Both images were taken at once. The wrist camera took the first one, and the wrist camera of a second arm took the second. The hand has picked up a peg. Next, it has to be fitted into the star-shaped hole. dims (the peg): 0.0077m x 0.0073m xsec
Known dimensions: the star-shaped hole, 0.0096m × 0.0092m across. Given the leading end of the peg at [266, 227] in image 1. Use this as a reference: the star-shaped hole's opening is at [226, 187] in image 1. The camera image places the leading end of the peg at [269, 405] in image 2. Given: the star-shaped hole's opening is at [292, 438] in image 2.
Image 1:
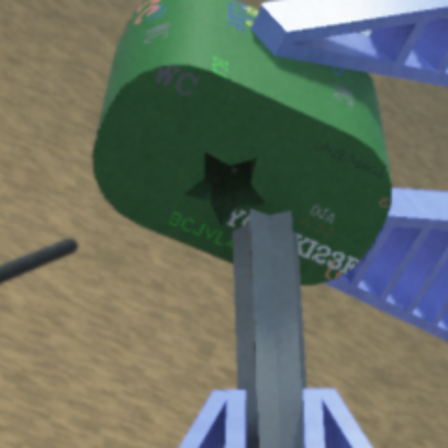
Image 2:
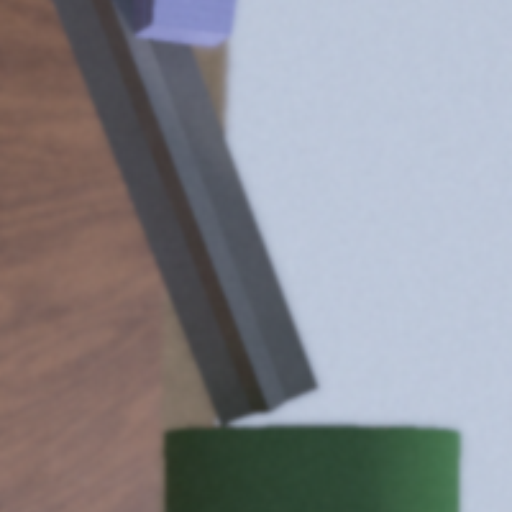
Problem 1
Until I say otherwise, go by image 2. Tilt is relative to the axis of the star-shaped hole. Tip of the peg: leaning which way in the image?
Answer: Right

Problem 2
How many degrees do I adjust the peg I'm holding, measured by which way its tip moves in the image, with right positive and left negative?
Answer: -21°

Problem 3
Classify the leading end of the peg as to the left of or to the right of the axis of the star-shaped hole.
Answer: left

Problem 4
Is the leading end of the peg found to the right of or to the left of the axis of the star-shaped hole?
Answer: left

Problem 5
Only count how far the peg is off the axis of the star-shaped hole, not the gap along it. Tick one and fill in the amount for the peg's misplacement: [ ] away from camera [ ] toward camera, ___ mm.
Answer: Toward camera, 5.8 mm

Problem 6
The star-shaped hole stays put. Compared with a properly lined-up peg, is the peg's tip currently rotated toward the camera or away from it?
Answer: The tip is rotated 13° away from the camera.
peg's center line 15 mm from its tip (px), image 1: [271, 337]
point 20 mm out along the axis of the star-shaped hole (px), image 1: [222, 278]
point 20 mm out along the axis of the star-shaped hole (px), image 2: [292, 169]
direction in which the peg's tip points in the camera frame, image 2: [0.35, 0.89, 0.29]
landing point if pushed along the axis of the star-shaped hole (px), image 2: [269, 434]
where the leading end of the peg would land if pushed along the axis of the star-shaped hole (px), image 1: [266, 218]
